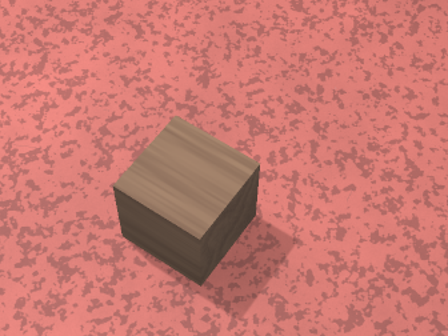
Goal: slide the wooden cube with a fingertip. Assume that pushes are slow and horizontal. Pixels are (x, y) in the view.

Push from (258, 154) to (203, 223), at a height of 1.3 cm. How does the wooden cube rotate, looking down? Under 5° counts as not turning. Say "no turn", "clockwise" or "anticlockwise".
clockwise
